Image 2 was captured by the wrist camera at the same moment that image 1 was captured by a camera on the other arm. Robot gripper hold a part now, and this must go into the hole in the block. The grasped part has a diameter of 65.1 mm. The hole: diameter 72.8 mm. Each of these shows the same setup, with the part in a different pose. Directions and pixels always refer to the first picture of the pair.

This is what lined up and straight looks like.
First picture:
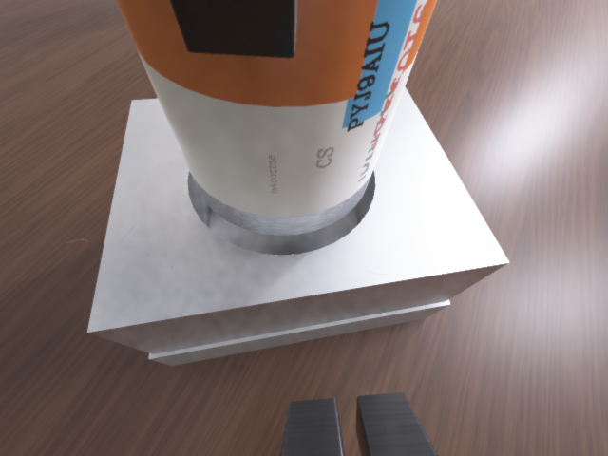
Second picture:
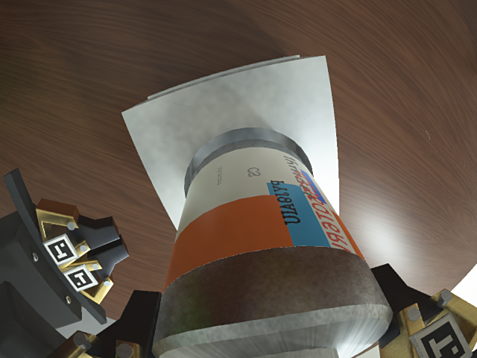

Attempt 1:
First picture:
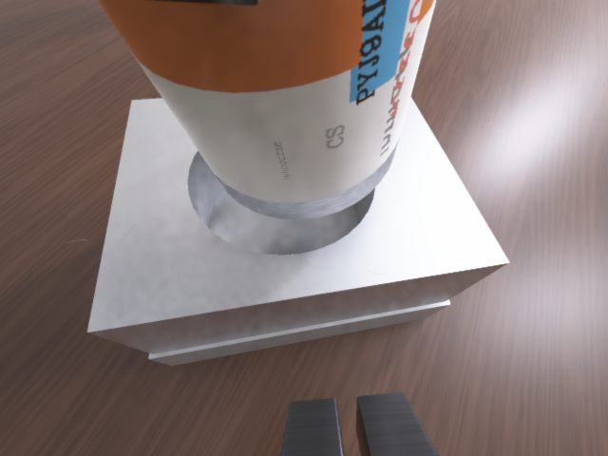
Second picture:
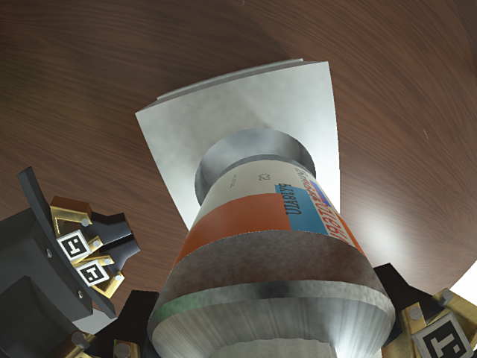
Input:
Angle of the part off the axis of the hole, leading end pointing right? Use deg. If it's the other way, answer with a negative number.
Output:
+9

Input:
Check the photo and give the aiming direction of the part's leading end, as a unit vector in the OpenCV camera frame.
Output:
[0.11, 0.42, 0.90]

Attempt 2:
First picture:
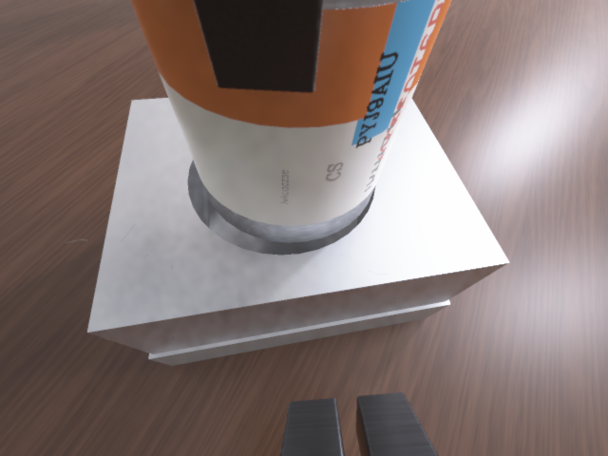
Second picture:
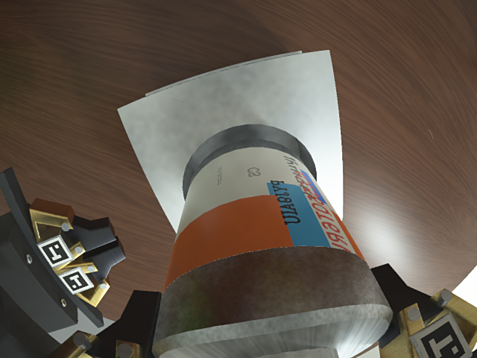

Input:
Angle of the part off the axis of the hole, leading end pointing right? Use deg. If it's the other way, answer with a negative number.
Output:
0

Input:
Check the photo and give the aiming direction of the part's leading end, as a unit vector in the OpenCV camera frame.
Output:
[-0.05, 0.51, 0.86]

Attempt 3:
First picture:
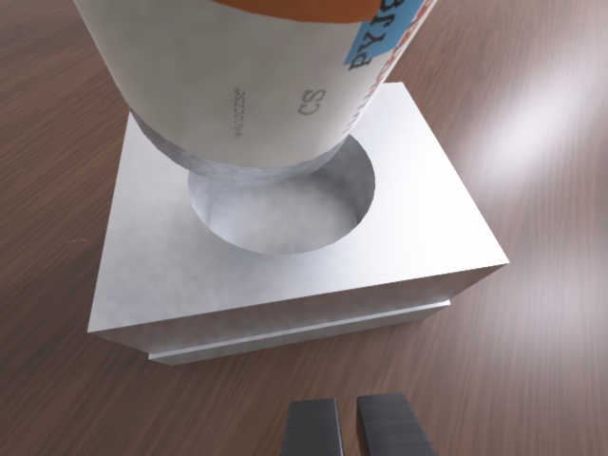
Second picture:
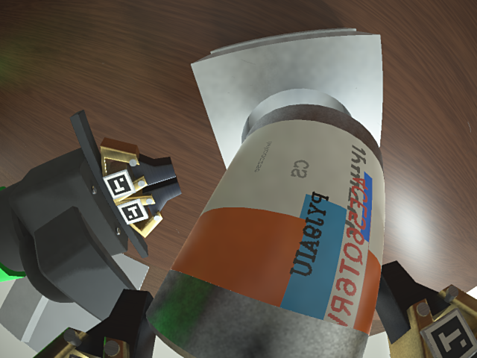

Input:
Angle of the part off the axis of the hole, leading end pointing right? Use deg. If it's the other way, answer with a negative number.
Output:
-9

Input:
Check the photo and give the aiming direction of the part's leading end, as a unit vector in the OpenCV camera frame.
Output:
[-0.23, 0.28, 0.93]

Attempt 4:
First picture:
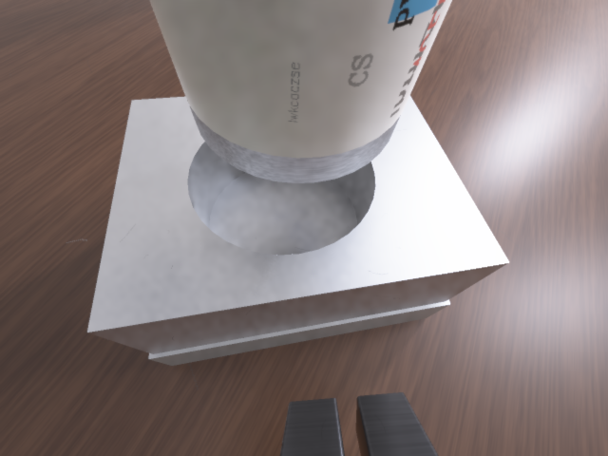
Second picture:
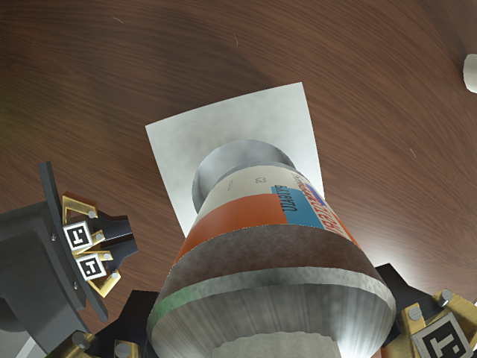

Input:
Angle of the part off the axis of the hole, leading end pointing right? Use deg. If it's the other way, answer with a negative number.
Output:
0

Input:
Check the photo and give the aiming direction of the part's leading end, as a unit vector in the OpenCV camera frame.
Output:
[-0.05, 0.44, 0.90]
